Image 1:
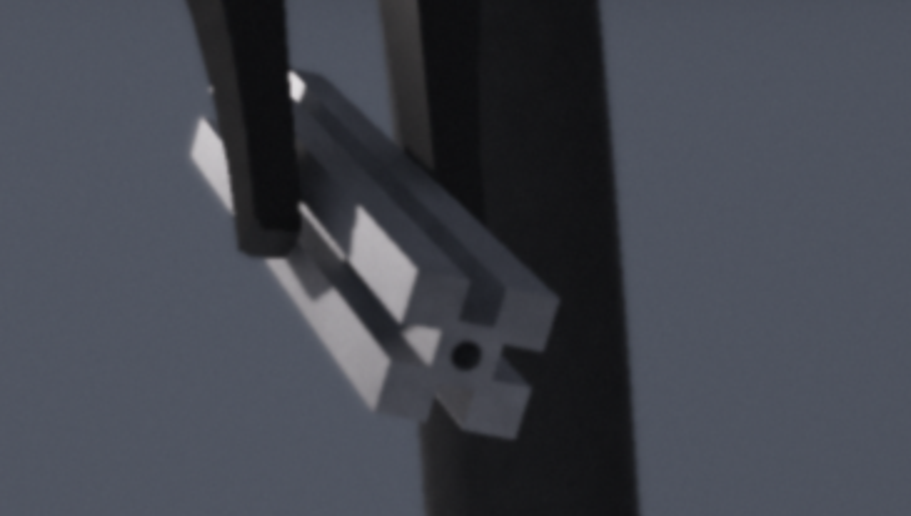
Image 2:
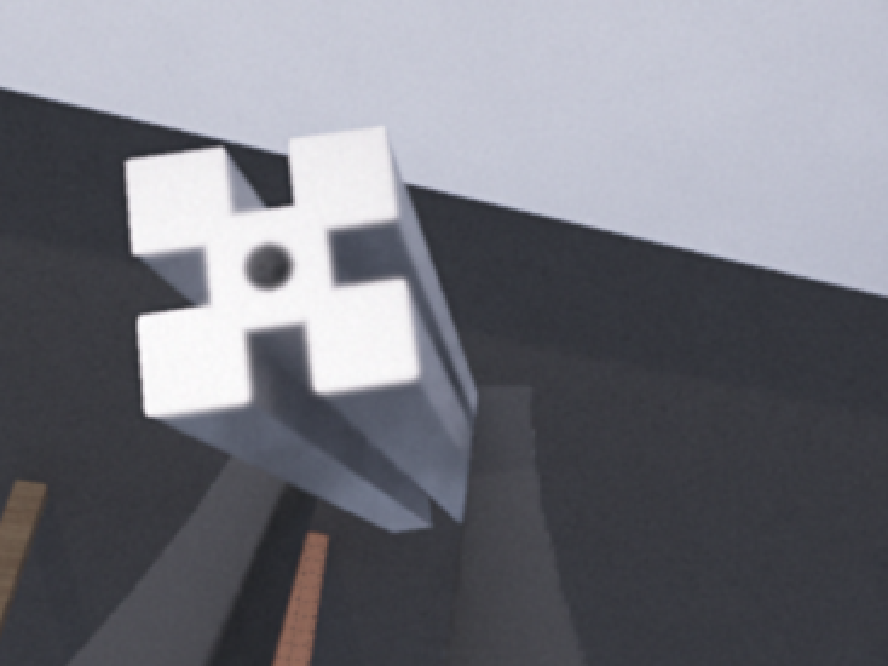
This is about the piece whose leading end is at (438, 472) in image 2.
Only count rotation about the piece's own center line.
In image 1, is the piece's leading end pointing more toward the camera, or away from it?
toward

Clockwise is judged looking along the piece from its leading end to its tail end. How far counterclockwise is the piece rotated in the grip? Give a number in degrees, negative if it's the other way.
-8

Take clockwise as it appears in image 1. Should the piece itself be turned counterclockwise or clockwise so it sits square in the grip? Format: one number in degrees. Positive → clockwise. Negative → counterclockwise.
-8

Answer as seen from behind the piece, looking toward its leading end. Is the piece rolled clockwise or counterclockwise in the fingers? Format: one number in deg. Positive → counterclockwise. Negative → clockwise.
8
